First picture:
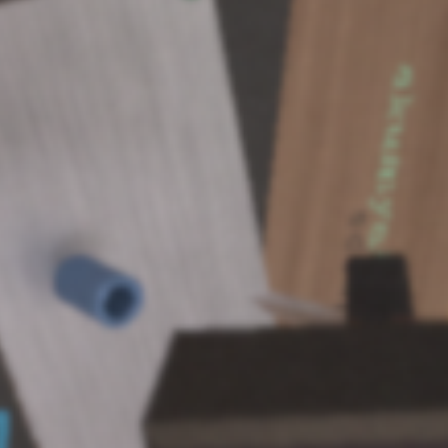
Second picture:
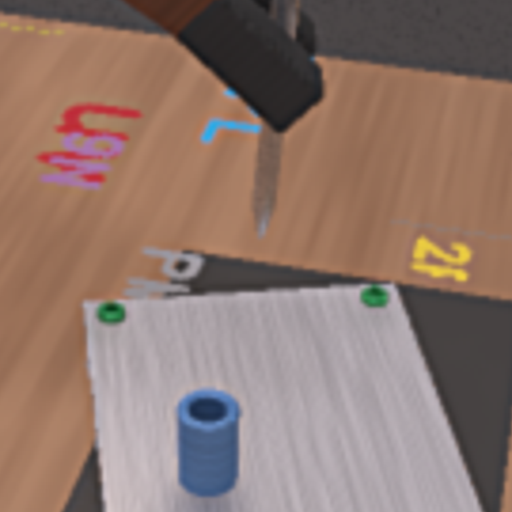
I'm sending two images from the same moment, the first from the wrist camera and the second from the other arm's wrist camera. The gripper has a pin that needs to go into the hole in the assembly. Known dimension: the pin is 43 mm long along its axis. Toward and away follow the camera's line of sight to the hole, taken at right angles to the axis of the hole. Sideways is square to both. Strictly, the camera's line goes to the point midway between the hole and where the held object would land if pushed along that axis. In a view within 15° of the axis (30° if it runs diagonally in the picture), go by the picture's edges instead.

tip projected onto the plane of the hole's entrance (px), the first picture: [151, 253]
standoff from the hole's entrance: 28.5 mm
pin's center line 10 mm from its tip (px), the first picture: [289, 308]
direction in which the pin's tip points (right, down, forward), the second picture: [-0.10, 0.78, 0.61]
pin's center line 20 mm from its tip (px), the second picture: [273, 119]
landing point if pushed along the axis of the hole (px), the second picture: [254, 379]
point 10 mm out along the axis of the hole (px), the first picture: [152, 319]
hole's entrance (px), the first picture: [121, 302]

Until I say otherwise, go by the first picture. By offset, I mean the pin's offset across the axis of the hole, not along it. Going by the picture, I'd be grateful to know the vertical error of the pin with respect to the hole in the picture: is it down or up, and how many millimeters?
Up, 10.9 mm

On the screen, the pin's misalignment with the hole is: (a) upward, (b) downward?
(a) upward
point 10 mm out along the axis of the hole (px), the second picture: [208, 360]
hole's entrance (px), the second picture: [208, 407]
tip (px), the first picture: [248, 297]
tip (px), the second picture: [260, 238]

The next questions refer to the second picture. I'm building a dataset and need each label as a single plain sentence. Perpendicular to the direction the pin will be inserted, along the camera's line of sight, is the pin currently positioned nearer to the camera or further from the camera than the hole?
It is positioned further from the camera.

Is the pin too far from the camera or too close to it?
Too far from the camera, by 7.8 mm.
